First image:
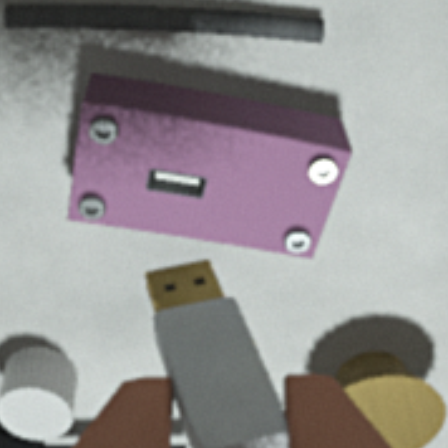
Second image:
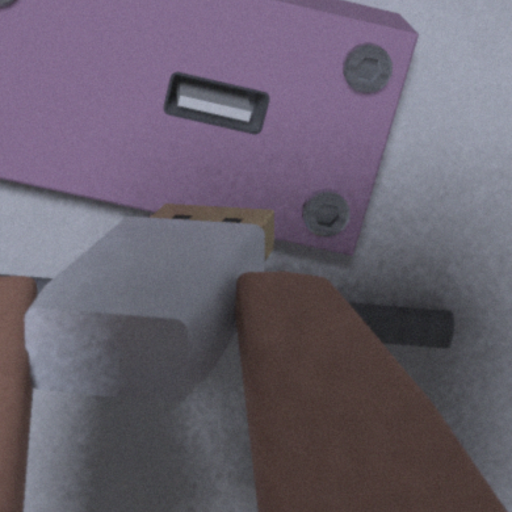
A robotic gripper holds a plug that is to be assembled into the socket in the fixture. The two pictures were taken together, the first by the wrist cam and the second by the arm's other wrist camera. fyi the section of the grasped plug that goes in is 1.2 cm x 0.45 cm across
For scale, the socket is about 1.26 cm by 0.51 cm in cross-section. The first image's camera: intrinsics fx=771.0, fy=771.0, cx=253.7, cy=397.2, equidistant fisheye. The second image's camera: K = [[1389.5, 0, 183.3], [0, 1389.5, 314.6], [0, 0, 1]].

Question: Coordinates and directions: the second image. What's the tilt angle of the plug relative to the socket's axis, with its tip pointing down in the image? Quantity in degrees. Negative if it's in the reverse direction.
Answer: 4
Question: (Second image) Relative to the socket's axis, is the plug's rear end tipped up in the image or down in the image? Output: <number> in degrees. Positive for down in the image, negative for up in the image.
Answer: -4
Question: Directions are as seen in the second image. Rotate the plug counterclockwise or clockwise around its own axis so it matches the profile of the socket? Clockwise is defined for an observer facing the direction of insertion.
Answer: clockwise
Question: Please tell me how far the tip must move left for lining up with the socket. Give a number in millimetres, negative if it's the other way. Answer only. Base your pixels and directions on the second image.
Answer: -1.2
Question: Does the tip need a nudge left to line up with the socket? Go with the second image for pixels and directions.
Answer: no
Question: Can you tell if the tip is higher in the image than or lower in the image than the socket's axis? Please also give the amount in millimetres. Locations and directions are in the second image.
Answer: lower, 4.3 mm
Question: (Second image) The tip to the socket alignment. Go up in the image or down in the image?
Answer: up
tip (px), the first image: (177, 273)
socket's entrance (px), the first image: (176, 183)
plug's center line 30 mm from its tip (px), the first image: (224, 397)
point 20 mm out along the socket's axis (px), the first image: (174, 235)
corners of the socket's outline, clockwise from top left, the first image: (150, 169), (206, 179), (201, 197), (146, 188)
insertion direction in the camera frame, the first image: [-0.06, -0.74, 0.67]
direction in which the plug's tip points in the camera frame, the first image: [-0.31, -0.75, 0.59]
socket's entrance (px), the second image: (216, 103)
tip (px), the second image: (218, 226)
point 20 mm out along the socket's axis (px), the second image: (223, 142)
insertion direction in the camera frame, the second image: [-0.02, -0.37, 0.93]
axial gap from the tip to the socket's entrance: 38.1 mm
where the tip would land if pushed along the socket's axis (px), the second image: (207, 135)
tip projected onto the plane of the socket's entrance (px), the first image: (181, 167)
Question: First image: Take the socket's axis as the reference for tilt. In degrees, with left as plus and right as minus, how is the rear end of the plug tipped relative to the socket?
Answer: -15°
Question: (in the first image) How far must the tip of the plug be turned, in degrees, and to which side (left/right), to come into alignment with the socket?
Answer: 15 degrees, right
